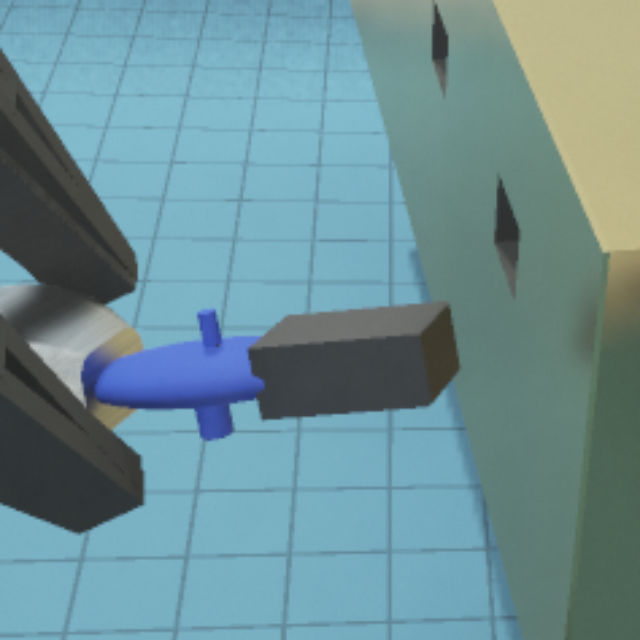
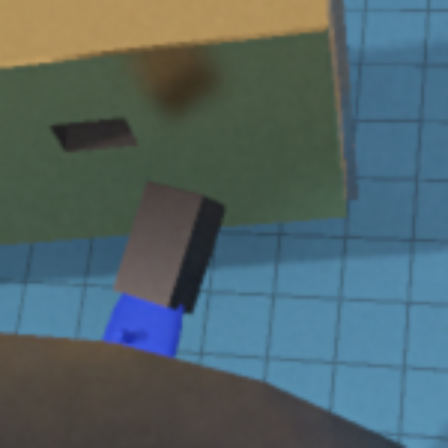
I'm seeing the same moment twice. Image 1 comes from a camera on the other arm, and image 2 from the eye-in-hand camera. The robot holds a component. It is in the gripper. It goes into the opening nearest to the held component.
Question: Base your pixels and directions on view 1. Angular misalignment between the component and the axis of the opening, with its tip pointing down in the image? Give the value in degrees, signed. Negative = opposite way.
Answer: -1
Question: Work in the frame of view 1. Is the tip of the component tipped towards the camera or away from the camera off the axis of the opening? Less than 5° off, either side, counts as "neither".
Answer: towards
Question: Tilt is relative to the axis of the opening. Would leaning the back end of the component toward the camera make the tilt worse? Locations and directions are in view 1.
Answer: No
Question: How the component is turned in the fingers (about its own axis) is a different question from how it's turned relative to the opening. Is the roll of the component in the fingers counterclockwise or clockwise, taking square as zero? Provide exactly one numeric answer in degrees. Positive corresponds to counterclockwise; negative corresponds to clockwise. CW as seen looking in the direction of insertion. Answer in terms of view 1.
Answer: 34
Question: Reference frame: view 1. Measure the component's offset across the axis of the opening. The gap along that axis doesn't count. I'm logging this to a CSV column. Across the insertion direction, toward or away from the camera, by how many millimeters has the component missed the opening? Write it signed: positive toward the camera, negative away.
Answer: 9.3
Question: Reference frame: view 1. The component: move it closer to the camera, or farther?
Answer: Farther
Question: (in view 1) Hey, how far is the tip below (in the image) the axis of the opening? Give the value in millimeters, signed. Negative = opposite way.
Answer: 12.2
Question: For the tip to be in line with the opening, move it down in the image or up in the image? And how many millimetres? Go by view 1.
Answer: 12.2 mm up
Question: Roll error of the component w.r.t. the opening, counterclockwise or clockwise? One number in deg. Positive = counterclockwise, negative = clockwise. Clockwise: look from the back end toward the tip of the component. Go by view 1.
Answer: 18
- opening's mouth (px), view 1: (506, 236)
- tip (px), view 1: (440, 352)
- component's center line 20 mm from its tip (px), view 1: (263, 367)
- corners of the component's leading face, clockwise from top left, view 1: (449, 303), (460, 368), (432, 404), (419, 334)
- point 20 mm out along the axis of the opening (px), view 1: (326, 247)
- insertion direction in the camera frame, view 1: [0.95, -0.04, 0.32]
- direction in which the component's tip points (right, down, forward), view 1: [0.98, -0.10, -0.15]
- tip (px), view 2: (187, 193)
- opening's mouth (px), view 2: (94, 135)
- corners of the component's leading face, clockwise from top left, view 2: (149, 180), (202, 194), (225, 205), (173, 191)
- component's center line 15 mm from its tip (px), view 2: (159, 281)
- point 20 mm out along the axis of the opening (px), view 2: (91, 248)
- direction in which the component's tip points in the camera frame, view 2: [0.30, -0.95, -0.04]
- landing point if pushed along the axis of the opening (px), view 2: (186, 141)
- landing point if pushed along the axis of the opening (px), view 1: (529, 345)
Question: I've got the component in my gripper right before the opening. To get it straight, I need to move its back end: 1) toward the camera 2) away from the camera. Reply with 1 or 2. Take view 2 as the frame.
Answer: 1
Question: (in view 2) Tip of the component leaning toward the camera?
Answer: Yes
